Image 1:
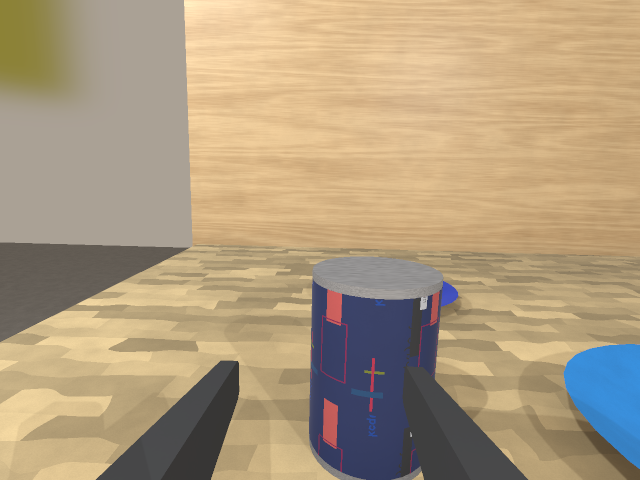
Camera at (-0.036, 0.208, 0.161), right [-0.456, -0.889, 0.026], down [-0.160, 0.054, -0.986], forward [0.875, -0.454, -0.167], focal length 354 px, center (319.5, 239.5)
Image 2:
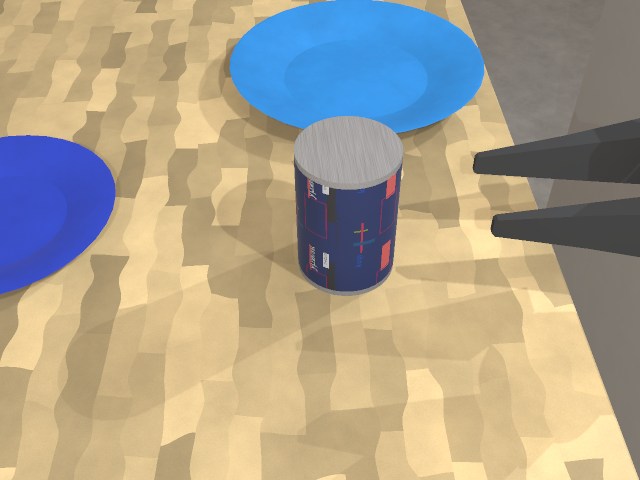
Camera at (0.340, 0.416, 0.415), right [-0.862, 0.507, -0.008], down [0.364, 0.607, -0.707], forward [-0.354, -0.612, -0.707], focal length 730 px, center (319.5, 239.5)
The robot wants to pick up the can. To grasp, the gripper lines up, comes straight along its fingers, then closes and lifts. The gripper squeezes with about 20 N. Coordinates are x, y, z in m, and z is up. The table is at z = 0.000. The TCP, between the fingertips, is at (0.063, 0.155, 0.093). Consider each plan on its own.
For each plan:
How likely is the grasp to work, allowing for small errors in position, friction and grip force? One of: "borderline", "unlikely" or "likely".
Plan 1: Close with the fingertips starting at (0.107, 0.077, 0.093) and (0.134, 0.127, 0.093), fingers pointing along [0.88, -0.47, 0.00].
unlikely
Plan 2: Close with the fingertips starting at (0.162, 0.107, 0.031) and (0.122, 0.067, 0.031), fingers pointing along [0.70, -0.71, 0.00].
unlikely
